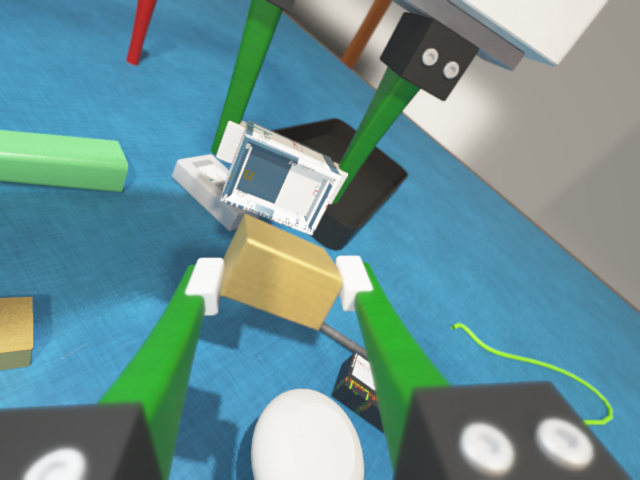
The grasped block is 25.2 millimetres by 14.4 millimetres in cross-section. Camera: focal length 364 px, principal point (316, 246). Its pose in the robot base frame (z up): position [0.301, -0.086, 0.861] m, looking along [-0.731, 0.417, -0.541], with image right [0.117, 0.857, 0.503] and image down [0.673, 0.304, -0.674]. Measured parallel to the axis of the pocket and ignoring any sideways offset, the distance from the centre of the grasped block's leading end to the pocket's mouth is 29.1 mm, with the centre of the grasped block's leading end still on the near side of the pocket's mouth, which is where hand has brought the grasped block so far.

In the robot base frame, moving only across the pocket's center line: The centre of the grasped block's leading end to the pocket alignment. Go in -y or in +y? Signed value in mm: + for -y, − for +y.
1
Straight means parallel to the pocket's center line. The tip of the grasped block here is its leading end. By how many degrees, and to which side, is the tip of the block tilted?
5° to the left
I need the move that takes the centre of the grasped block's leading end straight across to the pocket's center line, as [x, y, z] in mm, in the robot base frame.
[-2.1, -0.8, 9.2]
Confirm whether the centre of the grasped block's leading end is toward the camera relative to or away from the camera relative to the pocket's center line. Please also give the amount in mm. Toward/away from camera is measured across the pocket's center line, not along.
away, 9 mm
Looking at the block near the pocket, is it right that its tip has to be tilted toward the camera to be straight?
Yes
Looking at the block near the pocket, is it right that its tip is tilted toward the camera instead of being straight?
No
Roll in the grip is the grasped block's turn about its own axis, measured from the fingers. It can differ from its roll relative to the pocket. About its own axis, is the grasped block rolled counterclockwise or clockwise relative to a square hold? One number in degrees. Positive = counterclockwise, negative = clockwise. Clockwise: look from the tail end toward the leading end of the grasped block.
-27
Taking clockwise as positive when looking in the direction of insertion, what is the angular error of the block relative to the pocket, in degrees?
4°
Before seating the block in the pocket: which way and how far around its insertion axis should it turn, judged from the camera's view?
counterclockwise 4°
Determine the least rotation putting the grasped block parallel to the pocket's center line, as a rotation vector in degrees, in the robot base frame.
[1, 11, 1]
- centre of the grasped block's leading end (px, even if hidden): (274, 252)
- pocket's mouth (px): (281, 189)
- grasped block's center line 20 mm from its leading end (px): (283, 280)
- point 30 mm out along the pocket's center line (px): (286, 226)
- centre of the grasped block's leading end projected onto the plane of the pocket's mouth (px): (272, 212)
